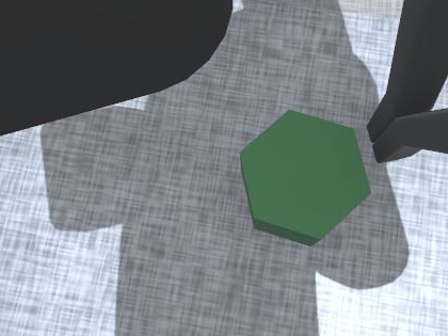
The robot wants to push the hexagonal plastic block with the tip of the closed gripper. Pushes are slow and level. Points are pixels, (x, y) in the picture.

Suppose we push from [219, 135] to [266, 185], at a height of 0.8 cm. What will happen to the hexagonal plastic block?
It slides, and turns counterclockwise by about 25° (seen from above).
